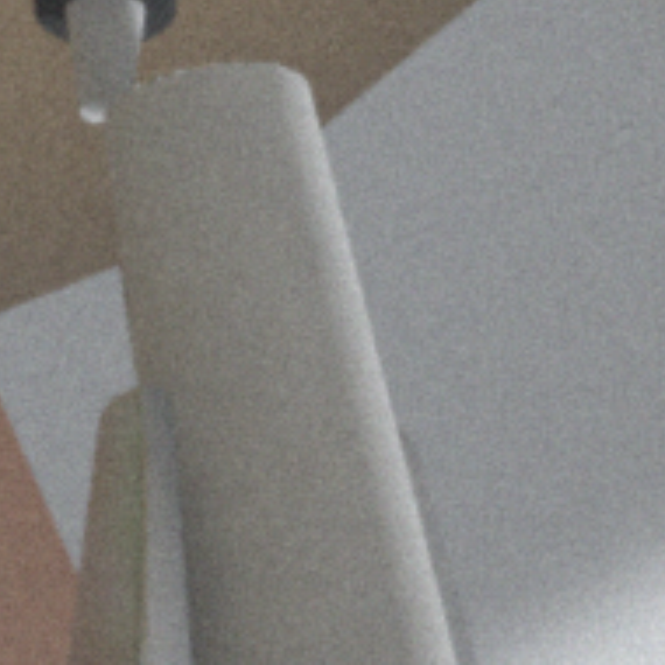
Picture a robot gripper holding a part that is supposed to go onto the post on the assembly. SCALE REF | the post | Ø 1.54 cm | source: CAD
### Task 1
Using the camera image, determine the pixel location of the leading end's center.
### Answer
(205, 105)
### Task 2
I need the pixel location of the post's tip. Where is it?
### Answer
(105, 112)
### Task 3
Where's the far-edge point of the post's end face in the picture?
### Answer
(106, 123)
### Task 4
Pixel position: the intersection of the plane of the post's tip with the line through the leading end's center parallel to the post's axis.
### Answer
(204, 88)
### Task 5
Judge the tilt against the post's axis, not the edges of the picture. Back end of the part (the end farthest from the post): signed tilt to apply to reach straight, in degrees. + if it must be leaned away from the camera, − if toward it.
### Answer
-5°
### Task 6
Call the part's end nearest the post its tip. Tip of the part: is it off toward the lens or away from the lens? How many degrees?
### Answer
Toward the lens, 5°
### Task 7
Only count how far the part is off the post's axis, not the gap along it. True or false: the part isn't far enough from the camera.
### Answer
True
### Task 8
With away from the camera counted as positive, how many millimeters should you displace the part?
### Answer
4 mm
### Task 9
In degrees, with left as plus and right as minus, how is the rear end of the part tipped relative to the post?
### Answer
-8°
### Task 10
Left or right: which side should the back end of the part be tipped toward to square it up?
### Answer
Left
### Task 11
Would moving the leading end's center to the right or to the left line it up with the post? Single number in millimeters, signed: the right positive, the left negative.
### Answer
-9
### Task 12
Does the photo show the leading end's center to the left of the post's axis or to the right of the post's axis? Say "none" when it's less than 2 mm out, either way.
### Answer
right
